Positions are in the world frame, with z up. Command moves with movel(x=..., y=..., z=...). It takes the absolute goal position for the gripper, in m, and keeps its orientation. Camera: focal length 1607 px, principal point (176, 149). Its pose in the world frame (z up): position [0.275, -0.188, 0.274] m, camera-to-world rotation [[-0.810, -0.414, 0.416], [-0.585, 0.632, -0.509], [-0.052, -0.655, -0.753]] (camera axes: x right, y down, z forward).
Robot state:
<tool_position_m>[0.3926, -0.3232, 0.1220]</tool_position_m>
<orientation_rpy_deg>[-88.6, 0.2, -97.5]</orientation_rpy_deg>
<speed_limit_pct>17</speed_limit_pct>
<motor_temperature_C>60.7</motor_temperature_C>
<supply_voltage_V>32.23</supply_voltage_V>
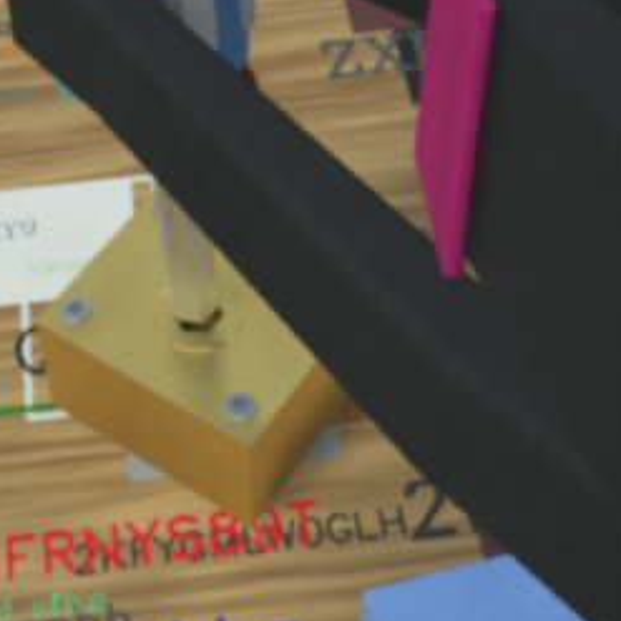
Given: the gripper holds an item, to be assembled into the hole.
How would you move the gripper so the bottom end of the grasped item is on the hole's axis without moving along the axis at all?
movel(x=0.3917, y=-0.3232, z=0.1220)
